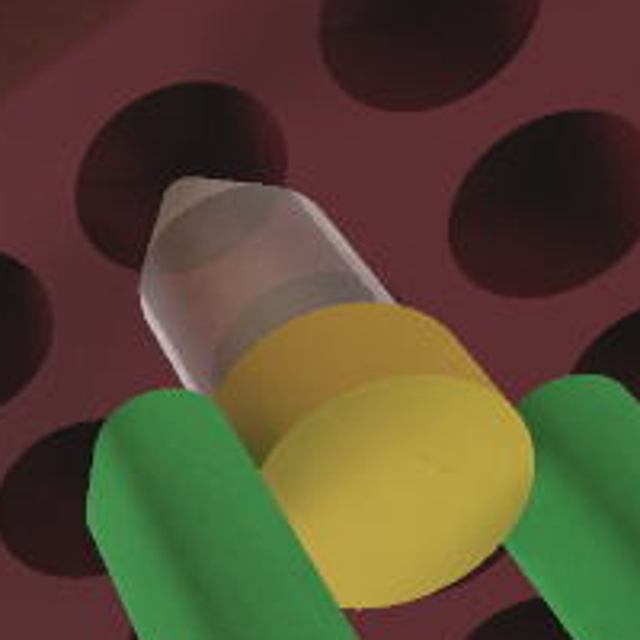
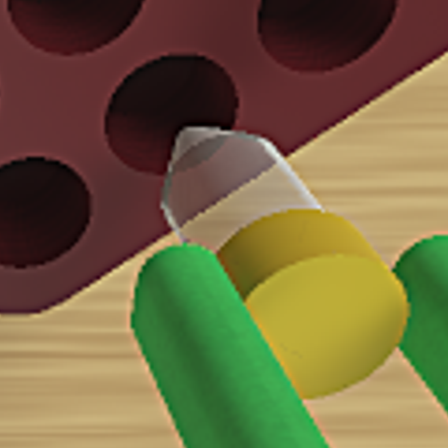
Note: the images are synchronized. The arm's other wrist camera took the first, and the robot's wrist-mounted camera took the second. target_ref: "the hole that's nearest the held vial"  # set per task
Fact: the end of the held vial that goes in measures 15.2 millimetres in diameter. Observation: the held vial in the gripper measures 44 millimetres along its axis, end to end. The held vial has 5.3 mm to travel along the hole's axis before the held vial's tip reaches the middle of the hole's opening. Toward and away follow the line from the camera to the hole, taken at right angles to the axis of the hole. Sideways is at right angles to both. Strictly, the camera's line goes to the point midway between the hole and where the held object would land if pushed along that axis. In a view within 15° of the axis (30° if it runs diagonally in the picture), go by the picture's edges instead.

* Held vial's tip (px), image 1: (186, 197)
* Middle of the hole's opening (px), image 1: (180, 180)
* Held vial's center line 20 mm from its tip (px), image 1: (265, 314)
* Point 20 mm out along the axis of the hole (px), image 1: (257, 291)
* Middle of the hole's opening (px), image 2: (171, 115)
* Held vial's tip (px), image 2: (191, 139)
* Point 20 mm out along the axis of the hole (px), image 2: (217, 186)
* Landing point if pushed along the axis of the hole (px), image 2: (179, 121)
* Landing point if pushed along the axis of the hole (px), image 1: (167, 170)

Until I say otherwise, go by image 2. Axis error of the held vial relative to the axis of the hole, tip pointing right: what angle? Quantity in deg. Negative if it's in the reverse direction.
0

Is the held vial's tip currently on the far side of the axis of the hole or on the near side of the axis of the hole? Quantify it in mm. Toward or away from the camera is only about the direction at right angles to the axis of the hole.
Far side, 1.5 mm

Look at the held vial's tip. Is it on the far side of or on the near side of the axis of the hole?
Far side
